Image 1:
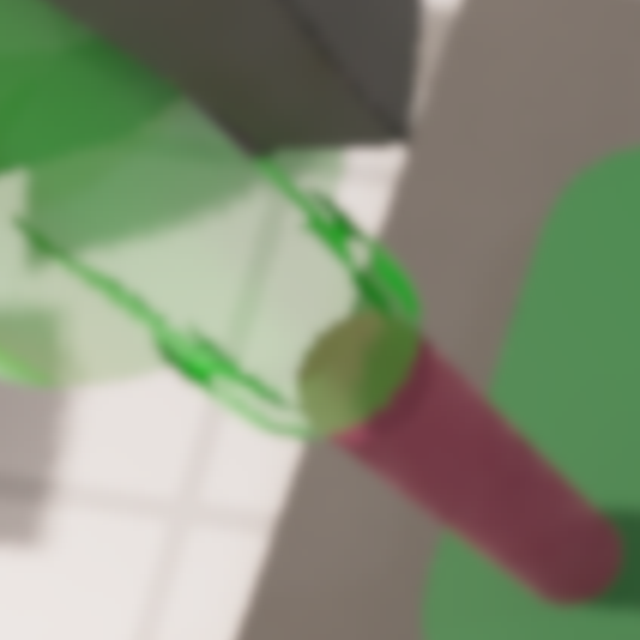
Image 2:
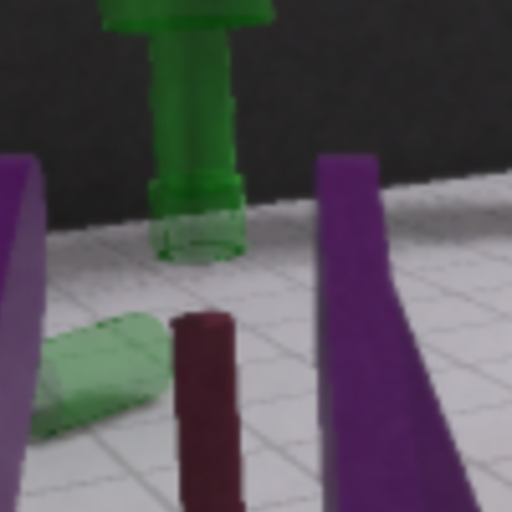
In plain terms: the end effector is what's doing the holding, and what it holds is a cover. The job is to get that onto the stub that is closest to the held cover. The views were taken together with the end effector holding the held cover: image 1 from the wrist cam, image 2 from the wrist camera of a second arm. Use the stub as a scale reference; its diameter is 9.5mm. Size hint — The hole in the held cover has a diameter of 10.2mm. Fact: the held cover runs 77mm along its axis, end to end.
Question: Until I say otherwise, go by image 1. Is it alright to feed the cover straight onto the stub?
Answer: Yes. It's lined up and straight, so guide it straight on.
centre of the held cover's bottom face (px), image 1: (315, 337)
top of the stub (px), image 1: (363, 376)
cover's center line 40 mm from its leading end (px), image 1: (66, 120)
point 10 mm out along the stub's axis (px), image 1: (318, 336)
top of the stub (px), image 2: (201, 319)
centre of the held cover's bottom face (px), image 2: (200, 253)
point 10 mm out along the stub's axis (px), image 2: (198, 251)
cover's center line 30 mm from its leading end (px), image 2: (189, 50)
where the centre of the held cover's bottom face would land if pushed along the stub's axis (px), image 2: (203, 318)
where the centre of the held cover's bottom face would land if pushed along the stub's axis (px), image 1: (359, 375)

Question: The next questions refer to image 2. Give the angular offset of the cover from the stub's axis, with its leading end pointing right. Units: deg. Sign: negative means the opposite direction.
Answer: 0
